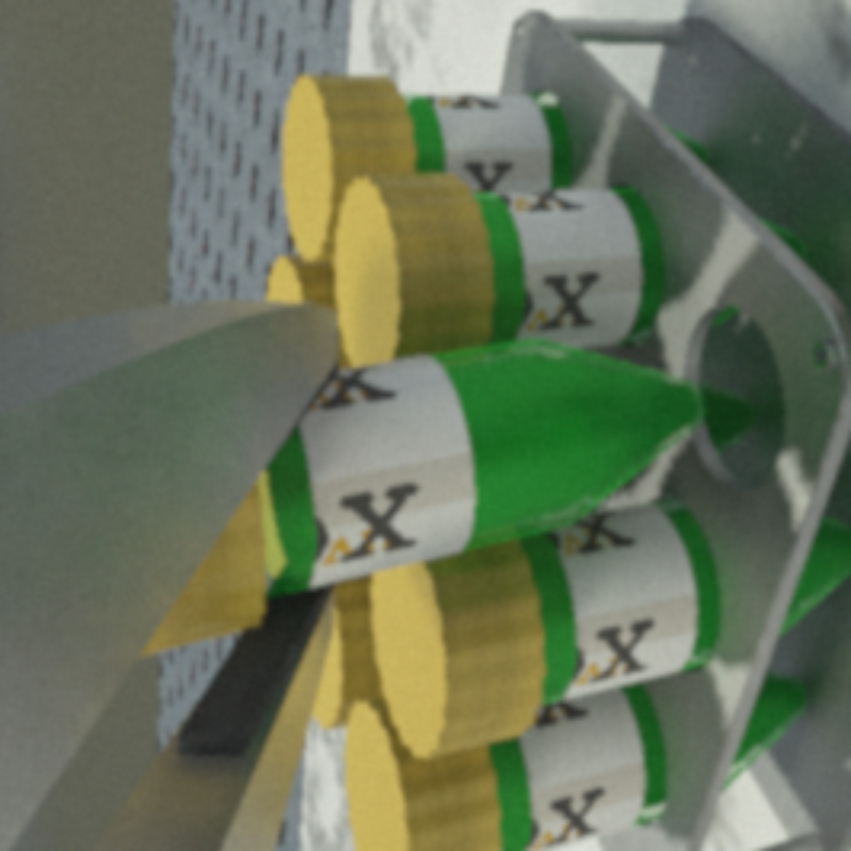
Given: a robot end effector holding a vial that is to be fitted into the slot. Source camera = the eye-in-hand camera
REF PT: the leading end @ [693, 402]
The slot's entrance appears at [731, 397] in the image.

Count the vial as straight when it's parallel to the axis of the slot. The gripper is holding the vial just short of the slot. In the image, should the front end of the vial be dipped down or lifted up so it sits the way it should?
down

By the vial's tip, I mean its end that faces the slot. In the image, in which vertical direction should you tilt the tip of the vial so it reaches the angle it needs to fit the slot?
Down

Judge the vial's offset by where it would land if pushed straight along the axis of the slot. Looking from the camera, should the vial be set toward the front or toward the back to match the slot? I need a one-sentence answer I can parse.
It should be set toward the front.

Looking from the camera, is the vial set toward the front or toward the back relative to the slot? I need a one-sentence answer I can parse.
It is set toward the back.
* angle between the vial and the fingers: 61°
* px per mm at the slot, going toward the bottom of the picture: 6.9
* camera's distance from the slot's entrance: 19.3 cm
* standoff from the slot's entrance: 4.5 mm
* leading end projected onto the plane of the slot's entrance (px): [719, 399]
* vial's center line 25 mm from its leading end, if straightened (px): [537, 423]
